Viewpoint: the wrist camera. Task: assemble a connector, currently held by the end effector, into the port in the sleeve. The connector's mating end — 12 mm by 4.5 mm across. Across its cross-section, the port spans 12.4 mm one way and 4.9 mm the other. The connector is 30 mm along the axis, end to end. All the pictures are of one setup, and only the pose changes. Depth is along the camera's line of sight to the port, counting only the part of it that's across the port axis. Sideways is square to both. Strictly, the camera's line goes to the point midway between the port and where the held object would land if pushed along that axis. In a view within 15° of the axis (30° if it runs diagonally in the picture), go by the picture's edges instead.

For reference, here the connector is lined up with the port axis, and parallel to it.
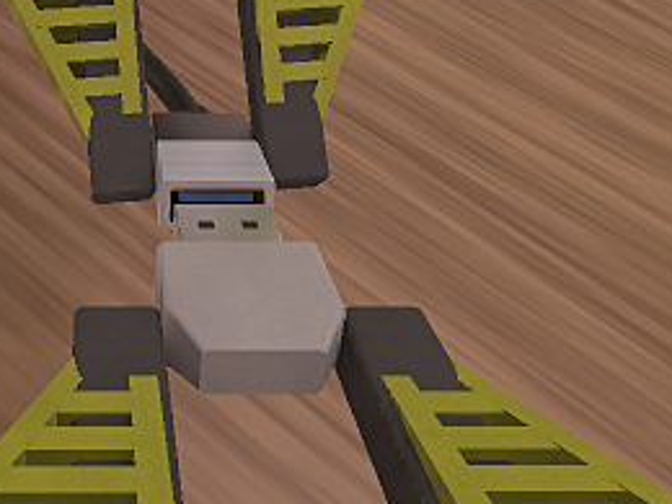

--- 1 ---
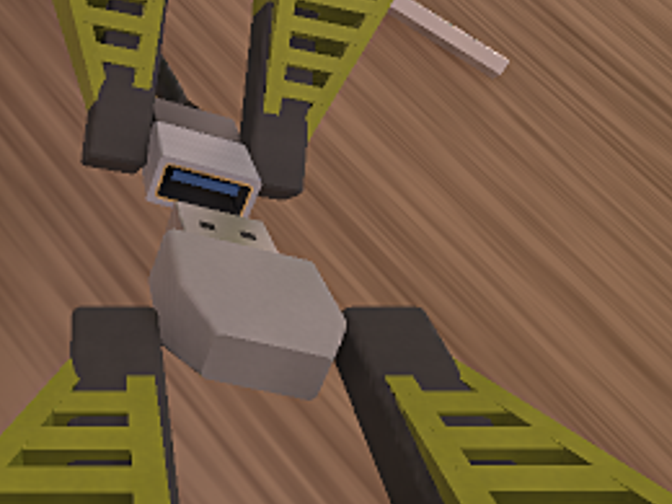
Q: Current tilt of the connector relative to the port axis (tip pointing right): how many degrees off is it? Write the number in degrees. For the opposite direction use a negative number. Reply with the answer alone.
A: -2

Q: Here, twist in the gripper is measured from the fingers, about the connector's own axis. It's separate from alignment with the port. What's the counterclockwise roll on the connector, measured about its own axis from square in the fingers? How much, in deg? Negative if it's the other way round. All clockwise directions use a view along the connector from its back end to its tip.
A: -15

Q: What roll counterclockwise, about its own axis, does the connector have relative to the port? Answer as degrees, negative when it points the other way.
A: 1

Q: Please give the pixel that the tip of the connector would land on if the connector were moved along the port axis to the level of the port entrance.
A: (203, 191)

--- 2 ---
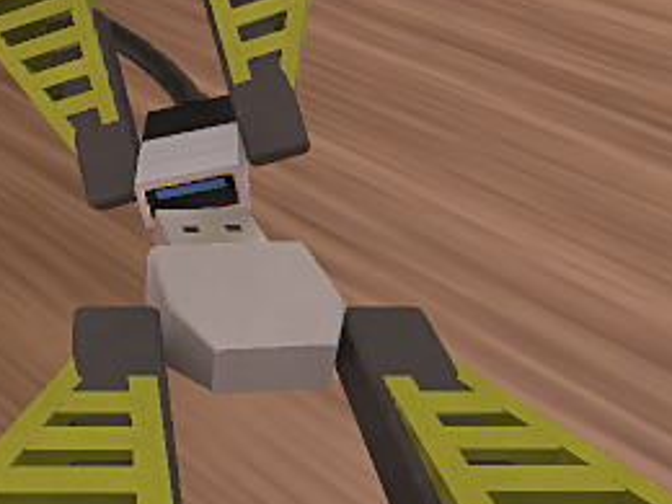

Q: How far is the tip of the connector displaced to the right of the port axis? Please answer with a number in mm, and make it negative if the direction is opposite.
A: 1.2

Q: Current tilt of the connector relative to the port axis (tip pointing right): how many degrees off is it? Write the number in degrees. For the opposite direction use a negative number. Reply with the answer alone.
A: -14

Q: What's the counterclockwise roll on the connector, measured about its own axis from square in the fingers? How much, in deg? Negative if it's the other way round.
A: -2

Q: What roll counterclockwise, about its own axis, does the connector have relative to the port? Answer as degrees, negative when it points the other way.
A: -19

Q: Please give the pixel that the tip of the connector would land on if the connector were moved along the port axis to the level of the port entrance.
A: (200, 191)

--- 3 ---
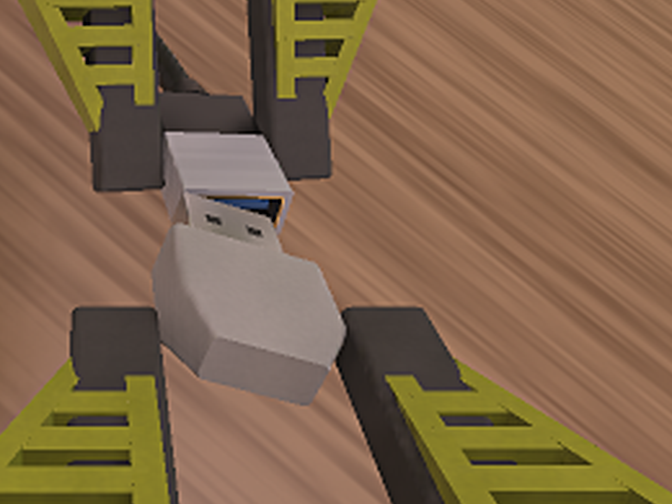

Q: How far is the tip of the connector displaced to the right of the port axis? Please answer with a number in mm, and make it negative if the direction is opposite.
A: -1.8

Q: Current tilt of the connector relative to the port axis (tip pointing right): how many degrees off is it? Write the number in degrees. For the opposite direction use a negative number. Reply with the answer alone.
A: 3

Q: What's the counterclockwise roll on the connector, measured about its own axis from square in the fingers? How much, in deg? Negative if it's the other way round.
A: -18

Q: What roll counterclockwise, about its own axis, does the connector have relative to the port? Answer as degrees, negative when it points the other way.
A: -12

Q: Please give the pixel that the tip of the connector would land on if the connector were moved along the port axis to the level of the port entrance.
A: (218, 211)

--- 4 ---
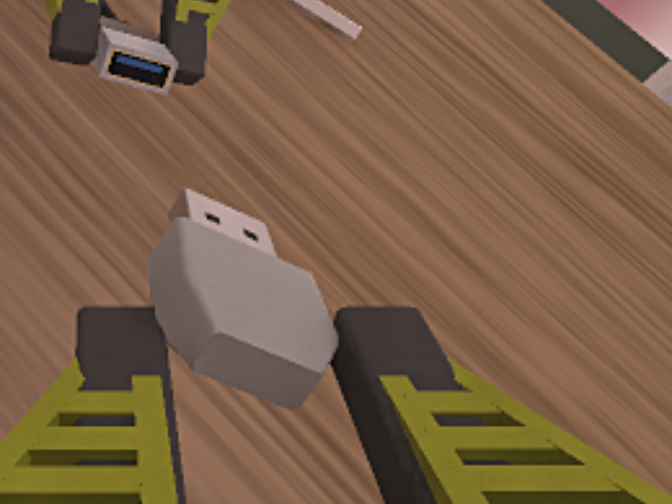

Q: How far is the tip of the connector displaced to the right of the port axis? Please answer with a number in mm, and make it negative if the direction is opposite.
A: -1.8

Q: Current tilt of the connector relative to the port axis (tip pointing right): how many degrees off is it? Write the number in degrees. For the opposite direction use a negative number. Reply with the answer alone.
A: 8

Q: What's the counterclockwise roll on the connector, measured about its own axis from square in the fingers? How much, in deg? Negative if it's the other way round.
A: -26

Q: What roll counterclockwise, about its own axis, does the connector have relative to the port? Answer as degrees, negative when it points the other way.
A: -8

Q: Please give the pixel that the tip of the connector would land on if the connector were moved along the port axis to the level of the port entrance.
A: (124, 62)

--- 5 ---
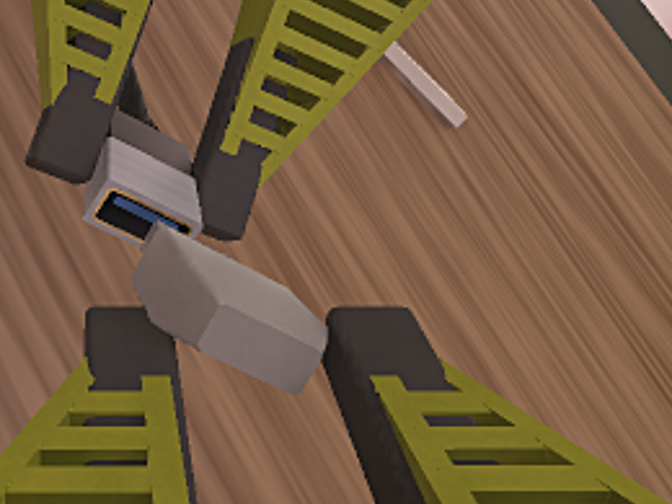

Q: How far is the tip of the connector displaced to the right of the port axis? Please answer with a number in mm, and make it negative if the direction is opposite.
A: 5.3

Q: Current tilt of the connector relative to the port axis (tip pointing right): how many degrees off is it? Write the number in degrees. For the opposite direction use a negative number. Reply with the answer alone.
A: -10

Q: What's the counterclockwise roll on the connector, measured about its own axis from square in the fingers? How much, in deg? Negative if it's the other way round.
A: -29

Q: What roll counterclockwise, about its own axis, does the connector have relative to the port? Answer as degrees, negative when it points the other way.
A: -1

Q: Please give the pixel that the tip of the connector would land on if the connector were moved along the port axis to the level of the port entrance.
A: (183, 233)

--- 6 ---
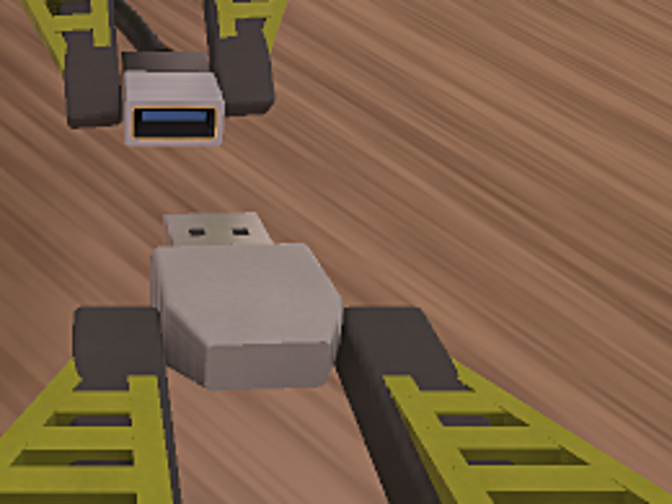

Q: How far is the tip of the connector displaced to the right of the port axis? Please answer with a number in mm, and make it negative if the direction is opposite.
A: 1.4

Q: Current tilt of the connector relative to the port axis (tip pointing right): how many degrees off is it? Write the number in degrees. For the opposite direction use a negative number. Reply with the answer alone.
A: -4

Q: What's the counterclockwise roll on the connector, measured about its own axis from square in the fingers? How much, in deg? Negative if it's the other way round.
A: 0

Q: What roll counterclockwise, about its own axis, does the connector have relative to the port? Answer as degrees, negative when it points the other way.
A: 0

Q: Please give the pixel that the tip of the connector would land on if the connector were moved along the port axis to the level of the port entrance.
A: (191, 153)

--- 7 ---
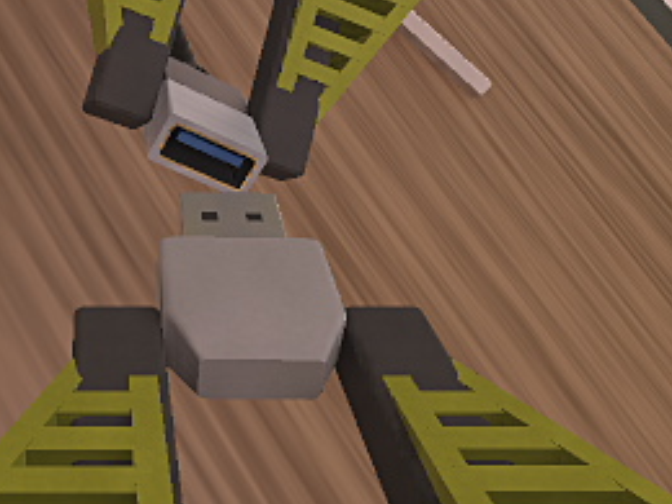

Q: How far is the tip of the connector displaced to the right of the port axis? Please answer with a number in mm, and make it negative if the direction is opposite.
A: 0.6

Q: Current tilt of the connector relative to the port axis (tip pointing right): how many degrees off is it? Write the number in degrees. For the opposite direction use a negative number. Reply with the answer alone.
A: 2

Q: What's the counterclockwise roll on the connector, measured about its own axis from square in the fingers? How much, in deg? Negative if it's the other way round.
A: 0

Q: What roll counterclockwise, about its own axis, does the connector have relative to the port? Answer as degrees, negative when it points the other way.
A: 25

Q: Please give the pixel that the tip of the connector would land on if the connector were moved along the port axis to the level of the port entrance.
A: (217, 176)
